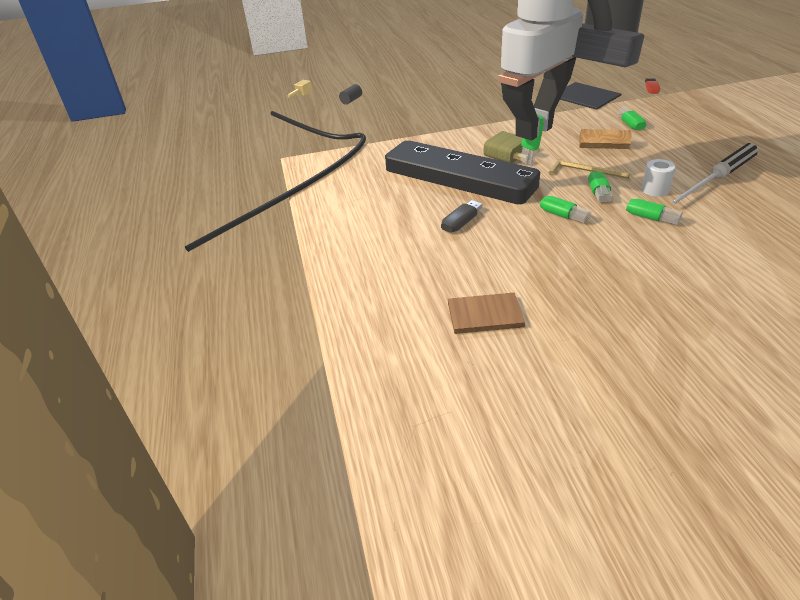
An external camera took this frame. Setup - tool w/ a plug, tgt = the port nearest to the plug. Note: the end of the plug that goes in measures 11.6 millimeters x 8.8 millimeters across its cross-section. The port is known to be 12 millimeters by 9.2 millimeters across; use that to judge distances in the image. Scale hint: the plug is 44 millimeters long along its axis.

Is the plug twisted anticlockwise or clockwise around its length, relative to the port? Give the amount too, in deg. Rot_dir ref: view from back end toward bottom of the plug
Can't tell exactly from this view: somewhere between 17° clockwise and 20° anticlockwise. A closer look or another angle would help.

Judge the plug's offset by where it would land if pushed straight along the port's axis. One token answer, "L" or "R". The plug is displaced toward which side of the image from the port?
R

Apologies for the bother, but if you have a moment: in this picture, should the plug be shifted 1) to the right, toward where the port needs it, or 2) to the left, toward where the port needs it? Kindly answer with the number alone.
2
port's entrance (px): x=524, y=172
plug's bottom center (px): x=527, y=161
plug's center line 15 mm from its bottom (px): x=530, y=146
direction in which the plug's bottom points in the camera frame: [-0.04, 0.76, 0.65]
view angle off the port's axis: 62°
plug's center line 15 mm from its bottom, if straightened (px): x=528, y=146
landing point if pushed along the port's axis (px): x=526, y=173
